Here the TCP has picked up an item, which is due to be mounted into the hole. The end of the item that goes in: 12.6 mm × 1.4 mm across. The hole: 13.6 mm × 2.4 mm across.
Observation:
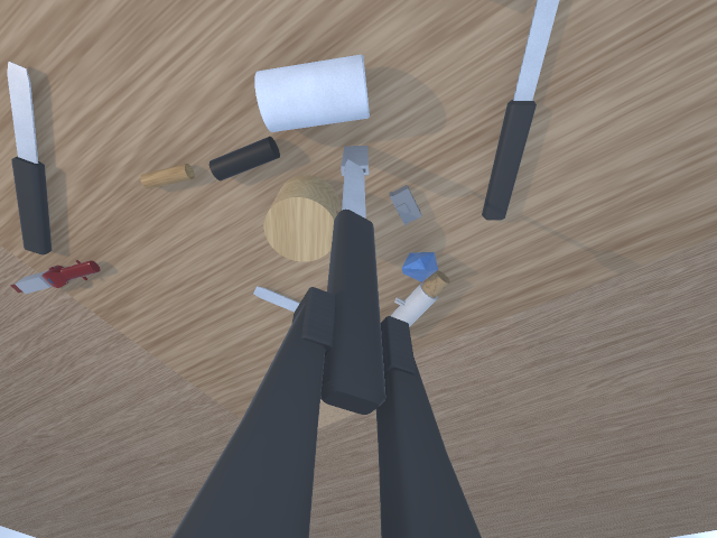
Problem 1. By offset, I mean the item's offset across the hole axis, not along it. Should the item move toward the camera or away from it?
away
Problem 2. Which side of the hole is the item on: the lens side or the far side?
the lens side
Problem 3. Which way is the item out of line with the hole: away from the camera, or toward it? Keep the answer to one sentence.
It is out of line toward the camera.
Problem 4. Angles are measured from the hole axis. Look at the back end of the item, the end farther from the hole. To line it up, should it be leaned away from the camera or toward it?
Toward it
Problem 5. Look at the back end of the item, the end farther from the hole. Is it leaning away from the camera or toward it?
Away
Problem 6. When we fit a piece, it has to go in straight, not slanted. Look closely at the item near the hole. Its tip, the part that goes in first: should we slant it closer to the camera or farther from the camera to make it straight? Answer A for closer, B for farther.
B
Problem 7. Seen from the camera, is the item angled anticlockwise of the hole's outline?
No
